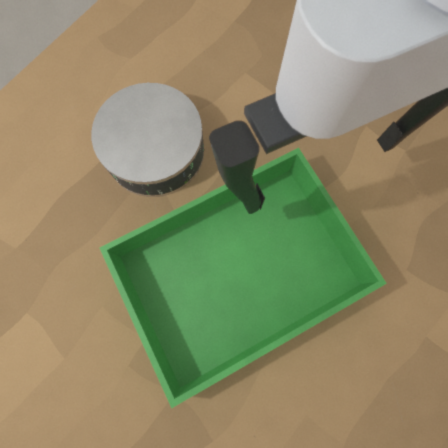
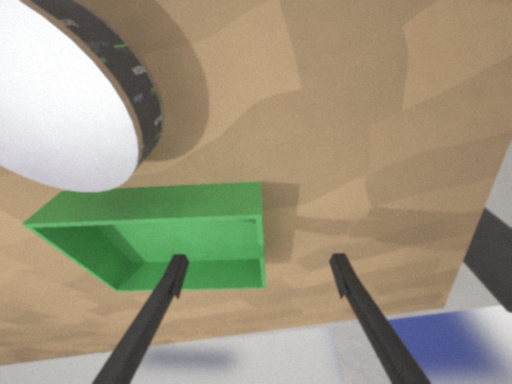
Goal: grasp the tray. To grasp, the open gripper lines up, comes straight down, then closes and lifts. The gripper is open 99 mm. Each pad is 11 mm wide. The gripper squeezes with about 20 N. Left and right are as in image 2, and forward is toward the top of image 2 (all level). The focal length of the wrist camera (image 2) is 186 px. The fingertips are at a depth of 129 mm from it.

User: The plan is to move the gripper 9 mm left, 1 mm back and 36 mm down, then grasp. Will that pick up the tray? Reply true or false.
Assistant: true
